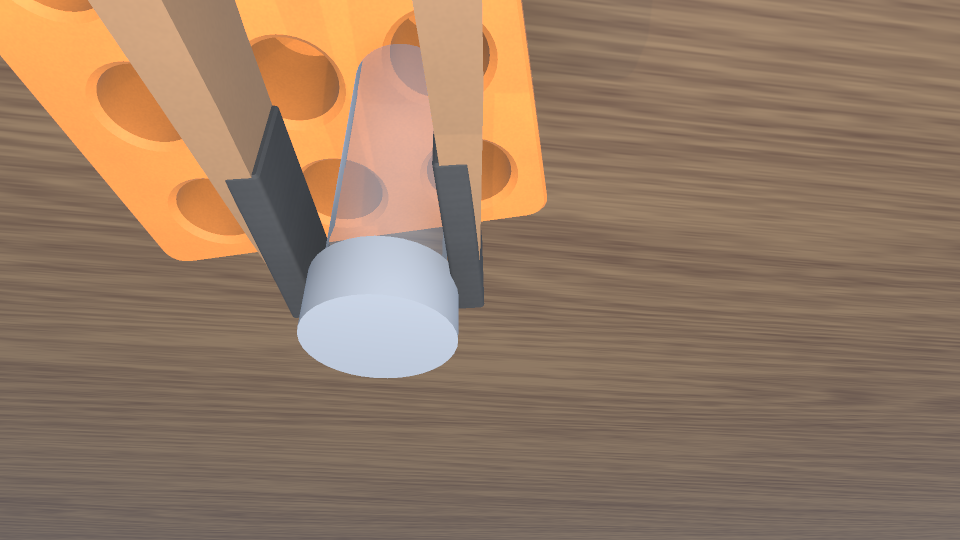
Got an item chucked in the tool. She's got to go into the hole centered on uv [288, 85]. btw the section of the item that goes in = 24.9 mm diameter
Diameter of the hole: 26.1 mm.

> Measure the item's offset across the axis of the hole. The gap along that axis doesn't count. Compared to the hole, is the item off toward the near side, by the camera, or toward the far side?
Toward the near side, 11.8 mm.
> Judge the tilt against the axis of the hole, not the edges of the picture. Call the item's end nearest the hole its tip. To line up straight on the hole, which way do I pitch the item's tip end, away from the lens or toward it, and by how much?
Away from the lens, 2.0°
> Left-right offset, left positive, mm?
-28.8 mm
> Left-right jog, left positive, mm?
28.8 mm
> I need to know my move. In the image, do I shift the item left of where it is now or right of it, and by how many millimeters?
Left of it, 28.8 mm
